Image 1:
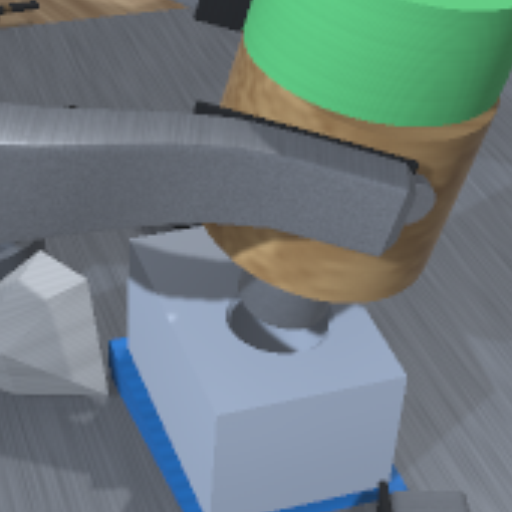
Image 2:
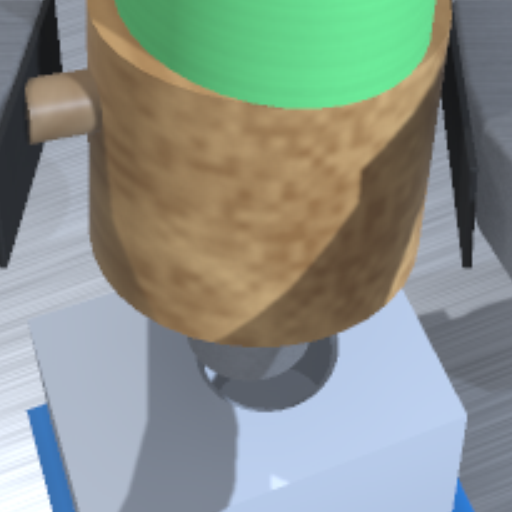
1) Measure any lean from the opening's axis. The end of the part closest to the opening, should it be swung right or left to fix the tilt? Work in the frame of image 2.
It should be swung right.

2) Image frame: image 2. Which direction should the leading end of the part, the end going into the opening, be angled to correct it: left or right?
right

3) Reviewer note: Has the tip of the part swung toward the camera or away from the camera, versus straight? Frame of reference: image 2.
The tip has swung 11° toward the camera.

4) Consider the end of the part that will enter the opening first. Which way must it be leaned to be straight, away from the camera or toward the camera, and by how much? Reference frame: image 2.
Away from the camera, 11°

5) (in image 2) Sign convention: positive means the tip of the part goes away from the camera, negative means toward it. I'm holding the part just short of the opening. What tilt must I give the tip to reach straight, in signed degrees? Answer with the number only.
11

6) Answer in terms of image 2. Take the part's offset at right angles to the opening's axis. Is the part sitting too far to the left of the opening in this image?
Yes
